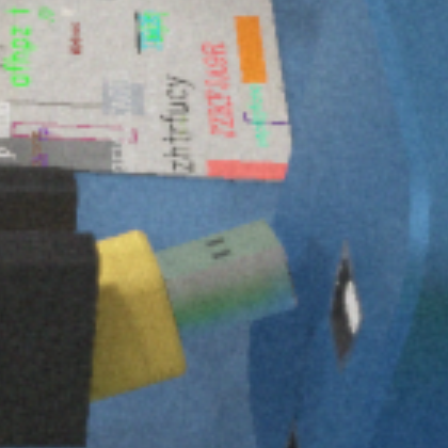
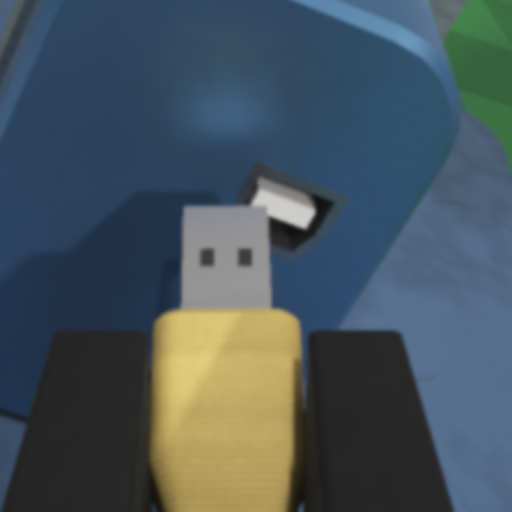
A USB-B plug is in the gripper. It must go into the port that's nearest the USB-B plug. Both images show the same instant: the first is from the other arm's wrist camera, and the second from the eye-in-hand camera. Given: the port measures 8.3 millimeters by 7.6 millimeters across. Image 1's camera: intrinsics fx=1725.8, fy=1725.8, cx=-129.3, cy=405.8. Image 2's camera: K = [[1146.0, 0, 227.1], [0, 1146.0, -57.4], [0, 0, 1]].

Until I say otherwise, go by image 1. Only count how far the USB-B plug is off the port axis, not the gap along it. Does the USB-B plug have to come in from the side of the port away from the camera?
Yes
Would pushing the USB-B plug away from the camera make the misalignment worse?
Yes
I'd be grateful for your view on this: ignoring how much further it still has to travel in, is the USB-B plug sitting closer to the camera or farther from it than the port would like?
farther
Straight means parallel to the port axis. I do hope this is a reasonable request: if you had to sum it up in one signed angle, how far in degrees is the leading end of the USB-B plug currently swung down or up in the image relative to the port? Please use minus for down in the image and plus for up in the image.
+18°
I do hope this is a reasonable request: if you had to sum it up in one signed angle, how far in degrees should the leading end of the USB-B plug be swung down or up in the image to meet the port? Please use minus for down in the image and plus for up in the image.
-18°
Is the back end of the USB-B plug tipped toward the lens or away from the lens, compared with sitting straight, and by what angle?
Away from the lens, 7°
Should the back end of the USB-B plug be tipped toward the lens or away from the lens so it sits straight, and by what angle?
Toward the lens, 7°
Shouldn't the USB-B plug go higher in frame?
No
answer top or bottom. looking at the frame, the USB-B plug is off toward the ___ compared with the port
top
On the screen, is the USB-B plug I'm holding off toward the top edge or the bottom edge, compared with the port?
top
